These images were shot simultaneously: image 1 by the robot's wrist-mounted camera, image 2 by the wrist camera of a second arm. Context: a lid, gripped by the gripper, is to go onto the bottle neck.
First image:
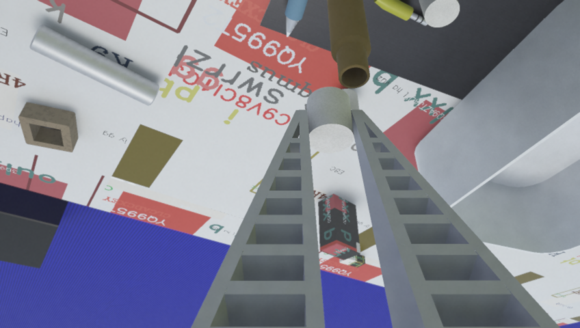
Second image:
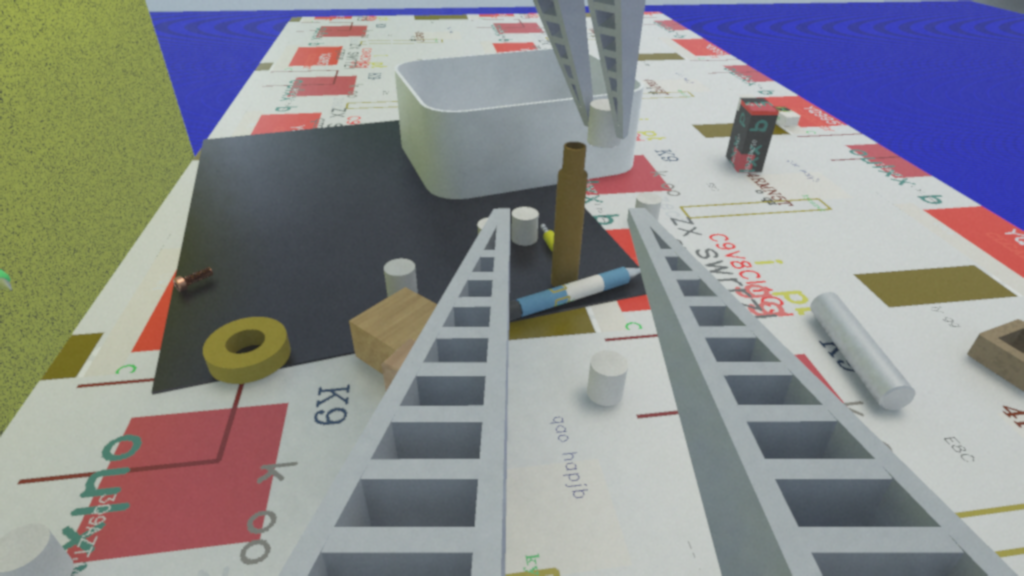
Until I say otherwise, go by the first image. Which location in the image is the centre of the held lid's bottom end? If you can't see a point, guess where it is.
[328, 102]
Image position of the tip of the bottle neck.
[354, 77]
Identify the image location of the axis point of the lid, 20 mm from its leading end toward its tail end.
[330, 138]
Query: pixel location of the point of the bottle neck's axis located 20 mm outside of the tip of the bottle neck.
[358, 113]
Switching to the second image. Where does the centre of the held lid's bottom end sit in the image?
[603, 141]
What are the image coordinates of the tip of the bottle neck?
[575, 145]
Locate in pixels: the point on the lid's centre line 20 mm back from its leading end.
[607, 105]
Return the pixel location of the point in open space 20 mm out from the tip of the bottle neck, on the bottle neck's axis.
[578, 109]
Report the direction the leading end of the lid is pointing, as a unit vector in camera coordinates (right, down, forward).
[-0.01, 0.81, 0.58]
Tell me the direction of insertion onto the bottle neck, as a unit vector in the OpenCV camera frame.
[-0.01, 0.81, 0.58]
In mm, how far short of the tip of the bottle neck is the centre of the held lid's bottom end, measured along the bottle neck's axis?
1.9 mm
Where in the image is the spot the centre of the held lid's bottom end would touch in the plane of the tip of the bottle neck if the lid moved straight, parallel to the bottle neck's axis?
[603, 145]
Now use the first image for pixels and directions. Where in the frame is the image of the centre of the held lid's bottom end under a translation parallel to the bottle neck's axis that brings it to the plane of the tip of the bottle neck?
[328, 98]
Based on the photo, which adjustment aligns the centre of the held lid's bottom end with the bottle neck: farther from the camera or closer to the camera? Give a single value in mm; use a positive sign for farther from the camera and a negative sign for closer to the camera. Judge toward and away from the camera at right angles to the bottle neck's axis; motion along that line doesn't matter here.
-10.4
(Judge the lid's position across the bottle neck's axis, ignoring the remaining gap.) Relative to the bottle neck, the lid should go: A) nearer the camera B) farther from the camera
A
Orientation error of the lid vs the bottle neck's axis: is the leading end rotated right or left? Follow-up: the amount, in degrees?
0 degrees
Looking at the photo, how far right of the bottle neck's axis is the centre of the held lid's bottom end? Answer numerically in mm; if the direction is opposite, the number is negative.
-11.6
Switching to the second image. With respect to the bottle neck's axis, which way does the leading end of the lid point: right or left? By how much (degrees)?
0 degrees
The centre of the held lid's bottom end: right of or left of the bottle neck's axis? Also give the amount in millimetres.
right, 15.2 mm
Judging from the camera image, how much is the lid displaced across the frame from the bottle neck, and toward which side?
15.2 mm toward the right
